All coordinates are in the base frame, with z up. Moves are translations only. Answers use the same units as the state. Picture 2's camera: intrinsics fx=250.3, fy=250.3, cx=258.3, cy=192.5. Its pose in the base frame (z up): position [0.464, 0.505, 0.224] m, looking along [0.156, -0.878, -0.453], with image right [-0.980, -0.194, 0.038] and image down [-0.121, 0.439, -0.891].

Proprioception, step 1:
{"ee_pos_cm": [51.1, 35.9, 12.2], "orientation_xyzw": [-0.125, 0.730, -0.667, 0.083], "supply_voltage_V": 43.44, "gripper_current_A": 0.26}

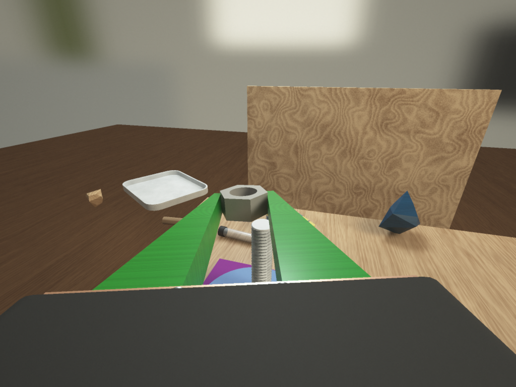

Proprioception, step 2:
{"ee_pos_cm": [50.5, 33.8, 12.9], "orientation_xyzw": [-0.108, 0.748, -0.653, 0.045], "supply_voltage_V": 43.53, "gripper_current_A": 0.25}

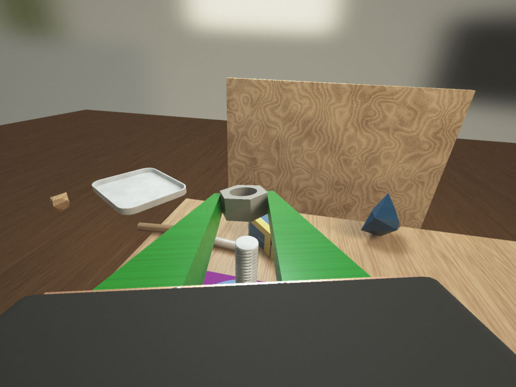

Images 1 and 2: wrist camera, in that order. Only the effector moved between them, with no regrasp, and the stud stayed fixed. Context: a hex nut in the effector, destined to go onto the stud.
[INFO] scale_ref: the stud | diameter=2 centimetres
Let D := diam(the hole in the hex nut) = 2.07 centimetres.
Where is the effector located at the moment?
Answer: [50.5, 33.8, 12.9]
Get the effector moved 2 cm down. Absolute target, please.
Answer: [50.5, 33.8, 10.9]
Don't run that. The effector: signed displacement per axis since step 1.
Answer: [-0.6, -2.1, 0.7]
